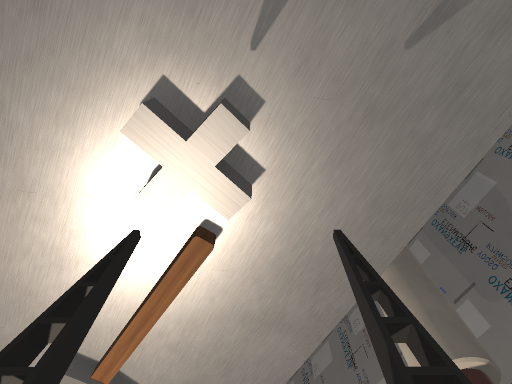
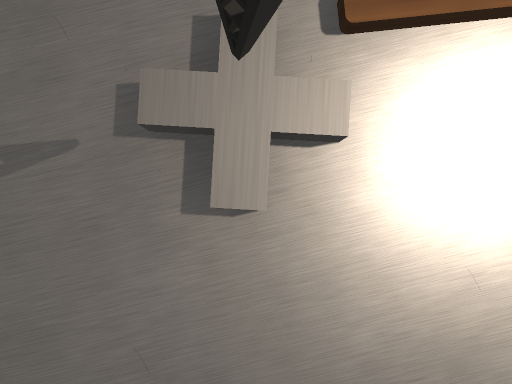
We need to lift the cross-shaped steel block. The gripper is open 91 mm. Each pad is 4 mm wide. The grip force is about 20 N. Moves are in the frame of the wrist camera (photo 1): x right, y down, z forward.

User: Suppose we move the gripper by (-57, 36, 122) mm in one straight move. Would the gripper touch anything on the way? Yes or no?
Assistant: No
